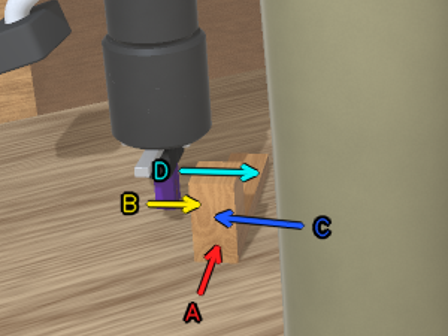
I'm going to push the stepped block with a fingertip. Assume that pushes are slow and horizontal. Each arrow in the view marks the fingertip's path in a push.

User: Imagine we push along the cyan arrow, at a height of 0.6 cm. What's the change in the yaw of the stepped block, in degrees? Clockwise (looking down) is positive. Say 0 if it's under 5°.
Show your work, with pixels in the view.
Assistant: The push goes from (181, 170) to (255, 172).
In the view, it goes mostly right.
The center of mass is at (227, 203). Projected to the push's height, it's at (228, 219).
The push's line passes above the center of mass.
Pushing right, above the center of mass, turns it clockwise.
Answer: 18
